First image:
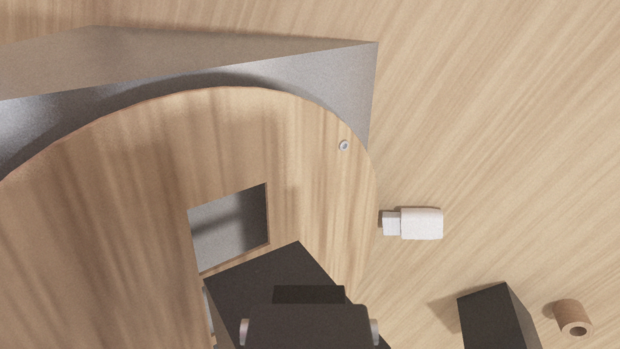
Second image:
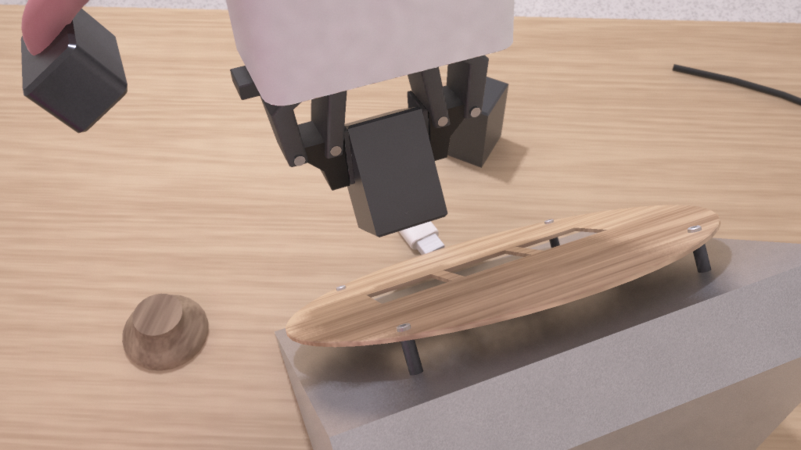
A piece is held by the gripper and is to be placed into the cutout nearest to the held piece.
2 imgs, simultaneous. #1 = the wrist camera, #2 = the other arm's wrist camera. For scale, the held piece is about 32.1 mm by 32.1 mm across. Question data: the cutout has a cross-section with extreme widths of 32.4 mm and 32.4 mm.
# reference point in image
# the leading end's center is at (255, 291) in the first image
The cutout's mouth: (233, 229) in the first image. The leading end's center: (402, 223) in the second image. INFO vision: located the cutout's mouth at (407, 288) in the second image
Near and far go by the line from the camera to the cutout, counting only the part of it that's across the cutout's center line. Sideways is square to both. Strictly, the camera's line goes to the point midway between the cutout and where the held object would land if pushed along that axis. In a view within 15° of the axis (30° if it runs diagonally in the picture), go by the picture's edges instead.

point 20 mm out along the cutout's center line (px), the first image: (258, 258)
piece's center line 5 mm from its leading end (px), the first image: (262, 301)
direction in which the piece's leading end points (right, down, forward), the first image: [-0.52, -0.45, 0.73]
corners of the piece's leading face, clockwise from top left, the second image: (362, 229), (423, 210), (445, 216), (379, 237)
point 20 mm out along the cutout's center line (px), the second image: (395, 245)
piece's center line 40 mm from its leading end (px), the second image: (378, 134)
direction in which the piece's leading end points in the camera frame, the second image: [0.25, 0.95, 0.18]
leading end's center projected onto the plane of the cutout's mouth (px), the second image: (420, 286)
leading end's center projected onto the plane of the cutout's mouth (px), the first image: (219, 243)

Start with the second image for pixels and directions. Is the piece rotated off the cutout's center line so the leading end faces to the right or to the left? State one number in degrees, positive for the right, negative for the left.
-1

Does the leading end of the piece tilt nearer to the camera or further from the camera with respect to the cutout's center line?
further

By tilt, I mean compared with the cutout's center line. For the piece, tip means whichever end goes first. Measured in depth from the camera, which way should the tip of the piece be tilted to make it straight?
Toward the camera

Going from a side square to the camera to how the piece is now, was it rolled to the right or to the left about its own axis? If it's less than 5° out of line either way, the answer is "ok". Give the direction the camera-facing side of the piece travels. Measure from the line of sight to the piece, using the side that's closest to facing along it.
right

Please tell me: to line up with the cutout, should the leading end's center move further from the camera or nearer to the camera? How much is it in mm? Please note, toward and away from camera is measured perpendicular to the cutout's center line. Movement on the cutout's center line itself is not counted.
further, 5.3 mm

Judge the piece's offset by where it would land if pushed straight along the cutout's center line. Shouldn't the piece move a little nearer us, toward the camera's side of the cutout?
No

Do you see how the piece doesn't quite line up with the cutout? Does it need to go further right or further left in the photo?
It needs to go further left.

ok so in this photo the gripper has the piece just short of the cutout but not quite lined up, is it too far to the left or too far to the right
too far to the right
